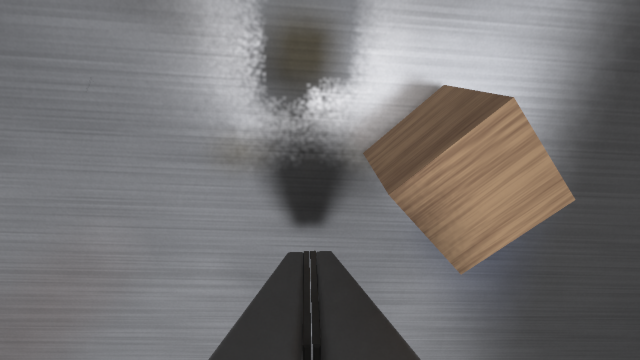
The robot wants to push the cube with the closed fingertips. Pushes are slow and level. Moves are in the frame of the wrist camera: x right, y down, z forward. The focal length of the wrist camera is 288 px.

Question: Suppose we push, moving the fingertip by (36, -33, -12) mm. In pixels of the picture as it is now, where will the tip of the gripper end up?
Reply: (453, 150)

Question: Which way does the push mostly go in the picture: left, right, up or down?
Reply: right

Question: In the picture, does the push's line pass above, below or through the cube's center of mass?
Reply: Above it

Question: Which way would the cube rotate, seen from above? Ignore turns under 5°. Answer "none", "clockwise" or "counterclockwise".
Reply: clockwise
